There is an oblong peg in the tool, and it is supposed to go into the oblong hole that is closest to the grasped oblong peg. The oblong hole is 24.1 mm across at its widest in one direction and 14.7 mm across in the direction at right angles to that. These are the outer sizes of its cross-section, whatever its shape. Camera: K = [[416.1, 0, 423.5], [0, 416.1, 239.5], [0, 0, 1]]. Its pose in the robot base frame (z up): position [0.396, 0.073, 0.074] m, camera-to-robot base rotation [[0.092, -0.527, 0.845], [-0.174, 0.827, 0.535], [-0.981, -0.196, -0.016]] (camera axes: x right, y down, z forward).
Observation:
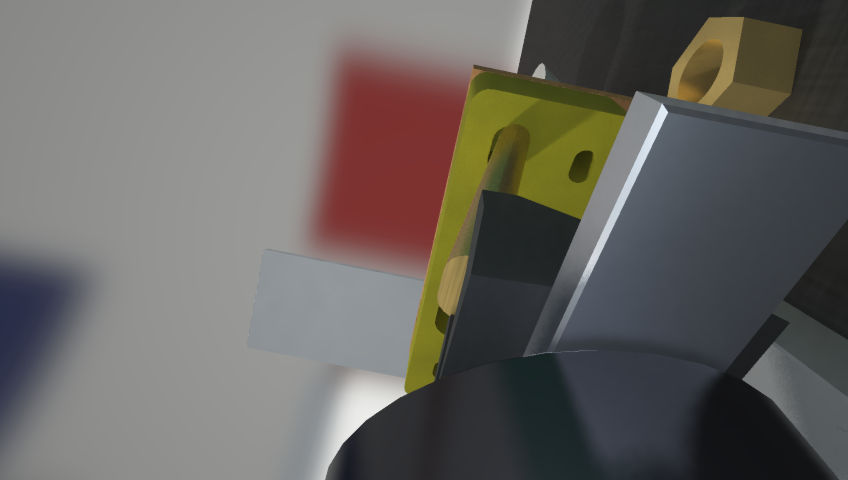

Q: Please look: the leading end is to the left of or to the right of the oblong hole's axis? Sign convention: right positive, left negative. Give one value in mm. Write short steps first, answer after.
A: Leading end at (511, 148), oblong hole at (505, 151)
Gap along the axis ≈ 2.0 mm
Pushed straight in, it lands at (511, 147)
Its miss has a component of 6.4 px right
Scale that way ≈ 2.15 px/mm
Offset = 6.4 / 2.15 = 3.0 mm
=> 3.0

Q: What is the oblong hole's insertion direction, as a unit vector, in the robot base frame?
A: [1.00, -0.01, 0.00]

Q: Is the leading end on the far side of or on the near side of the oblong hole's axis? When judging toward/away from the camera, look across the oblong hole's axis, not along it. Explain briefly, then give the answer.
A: Leading end at (511, 148), oblong hole at (505, 151)
Gap along the axis ≈ 2.0 mm
Pushed straight in, it lands at (511, 147)
Its miss has a component of 2.7 px to the near side
Scale that way ≈ 1.98 px/mm
Offset = 2.7 / 1.98 = 1.4 mm
=> near side

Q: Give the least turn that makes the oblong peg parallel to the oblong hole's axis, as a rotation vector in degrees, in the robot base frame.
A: [0, -11, 4]

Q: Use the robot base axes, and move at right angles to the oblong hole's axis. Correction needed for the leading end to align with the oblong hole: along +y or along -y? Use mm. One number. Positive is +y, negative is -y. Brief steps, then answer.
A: Move right ≈ -3.0 mm, along [0.00, -0.47, -0.88]
Move to the far side ≈ 1.4 mm, along [0.00, 0.88, -0.47]
y: -3.0 × -0.47 + 1.4 × 0.88 = 2.6 mm
=> 2.6

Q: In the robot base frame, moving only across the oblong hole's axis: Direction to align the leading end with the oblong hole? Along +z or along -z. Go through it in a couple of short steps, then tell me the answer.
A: Move right ≈ -3.0 mm, along [0.00, -0.47, -0.88]
Move to the far side ≈ 1.4 mm, along [0.00, 0.88, -0.47]
z: -3.0 × -0.88 + 1.4 × -0.47 = 2.0 mm
=> +z

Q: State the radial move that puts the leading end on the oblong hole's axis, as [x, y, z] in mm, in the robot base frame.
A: [0.0, 2.6, 2.0]
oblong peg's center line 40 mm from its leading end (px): (499, 185)
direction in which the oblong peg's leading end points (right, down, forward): [0.29, -0.54, 0.79]
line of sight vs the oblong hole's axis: 21 deg
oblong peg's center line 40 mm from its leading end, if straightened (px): (520, 183)
